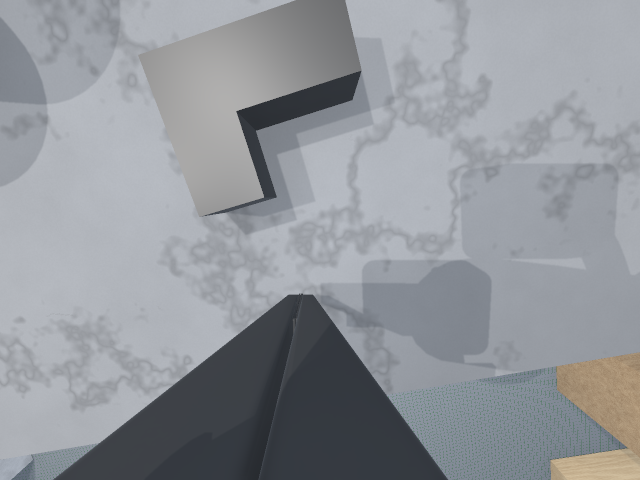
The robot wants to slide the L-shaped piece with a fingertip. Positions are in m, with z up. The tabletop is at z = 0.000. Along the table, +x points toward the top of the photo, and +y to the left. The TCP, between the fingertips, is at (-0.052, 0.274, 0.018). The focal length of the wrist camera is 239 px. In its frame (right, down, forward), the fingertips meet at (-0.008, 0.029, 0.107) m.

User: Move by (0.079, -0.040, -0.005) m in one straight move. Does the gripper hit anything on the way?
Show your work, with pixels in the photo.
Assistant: Path of the gripper's tip: (301, 305) to (397, 118)
Height above the table: 0.018 m to 0.013 m
Nothing is in the way.
Answer: No

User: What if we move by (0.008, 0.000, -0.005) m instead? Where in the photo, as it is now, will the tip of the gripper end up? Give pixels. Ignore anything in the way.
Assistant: (301, 285)

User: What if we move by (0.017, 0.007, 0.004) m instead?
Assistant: (283, 270)

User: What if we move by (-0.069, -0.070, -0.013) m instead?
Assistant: (432, 411)

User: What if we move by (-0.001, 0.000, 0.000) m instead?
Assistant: (301, 307)

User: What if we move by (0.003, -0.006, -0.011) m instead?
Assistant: (316, 289)

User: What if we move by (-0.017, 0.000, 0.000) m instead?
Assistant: (301, 340)

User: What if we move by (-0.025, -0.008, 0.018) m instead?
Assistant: (317, 385)

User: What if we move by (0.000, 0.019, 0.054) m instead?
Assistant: (195, 410)
